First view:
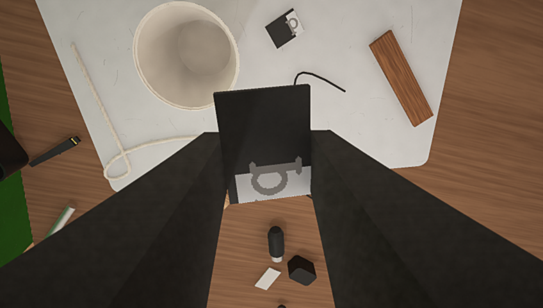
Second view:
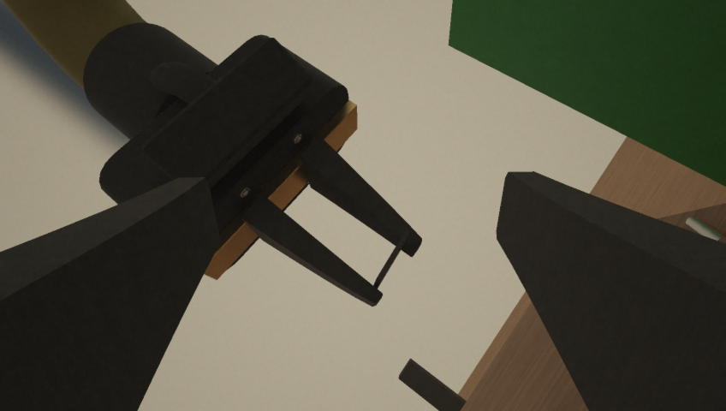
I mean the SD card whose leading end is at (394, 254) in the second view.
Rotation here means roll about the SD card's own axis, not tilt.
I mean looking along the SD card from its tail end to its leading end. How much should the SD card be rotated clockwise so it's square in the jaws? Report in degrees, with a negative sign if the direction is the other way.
-6

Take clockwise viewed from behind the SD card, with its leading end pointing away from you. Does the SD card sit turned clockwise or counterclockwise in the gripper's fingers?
Clockwise

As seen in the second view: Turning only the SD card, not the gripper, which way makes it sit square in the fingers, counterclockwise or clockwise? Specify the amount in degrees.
Clockwise, 6°
